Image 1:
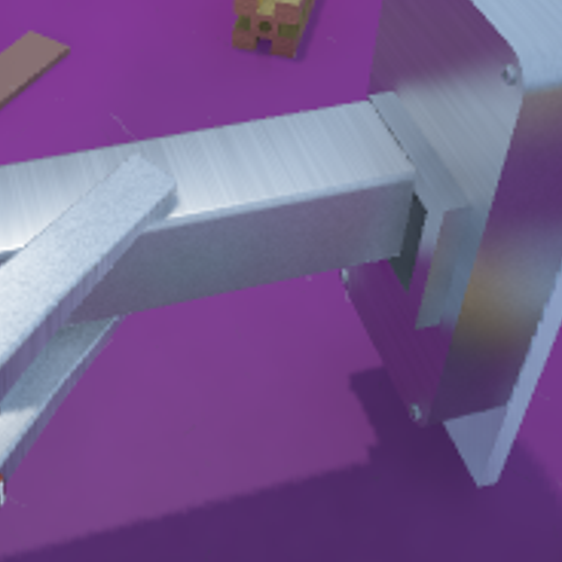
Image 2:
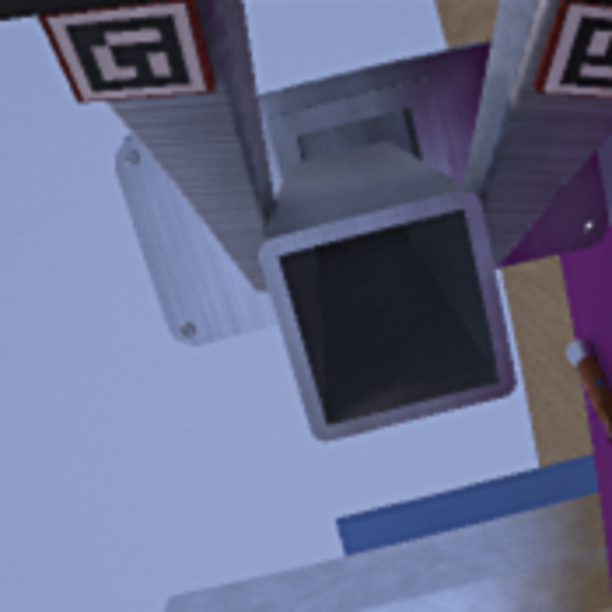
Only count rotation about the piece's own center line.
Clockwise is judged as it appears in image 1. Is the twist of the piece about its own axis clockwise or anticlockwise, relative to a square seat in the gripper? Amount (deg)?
anticlockwise, 14°
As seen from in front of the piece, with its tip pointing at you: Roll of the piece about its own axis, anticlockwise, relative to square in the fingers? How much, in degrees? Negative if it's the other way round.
-14
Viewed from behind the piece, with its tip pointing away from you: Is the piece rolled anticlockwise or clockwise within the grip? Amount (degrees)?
anticlockwise, 14°
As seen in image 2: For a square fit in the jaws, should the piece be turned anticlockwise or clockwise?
clockwise
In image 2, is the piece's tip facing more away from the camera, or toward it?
away
